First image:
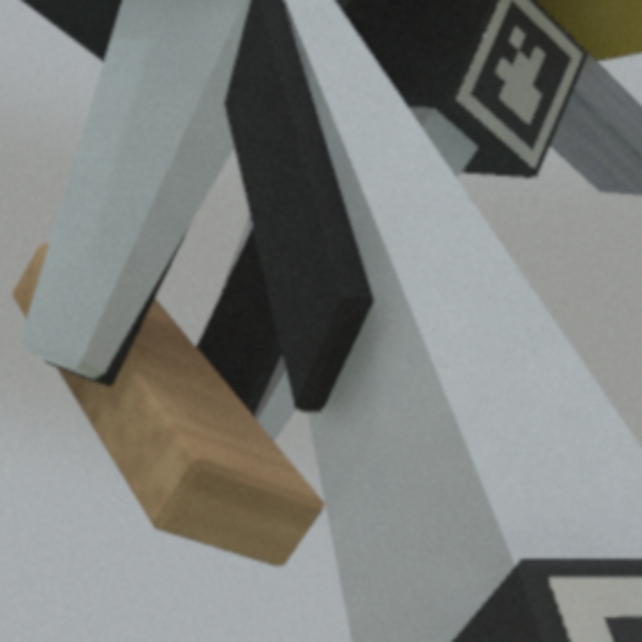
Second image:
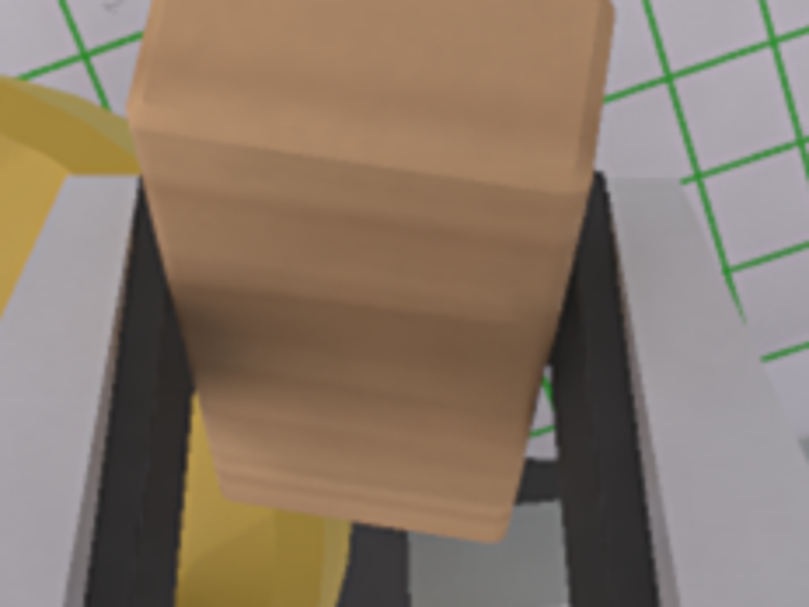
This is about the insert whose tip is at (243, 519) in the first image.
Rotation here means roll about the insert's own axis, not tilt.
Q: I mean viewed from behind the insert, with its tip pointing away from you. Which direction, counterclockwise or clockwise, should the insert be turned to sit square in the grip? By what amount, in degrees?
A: counterclockwise, 10 degrees
